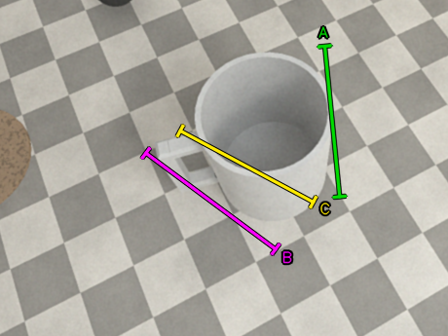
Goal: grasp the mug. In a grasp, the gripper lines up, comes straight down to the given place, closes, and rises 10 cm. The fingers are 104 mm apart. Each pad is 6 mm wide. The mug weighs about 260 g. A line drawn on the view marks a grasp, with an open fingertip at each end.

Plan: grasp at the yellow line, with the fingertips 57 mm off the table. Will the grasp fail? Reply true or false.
false
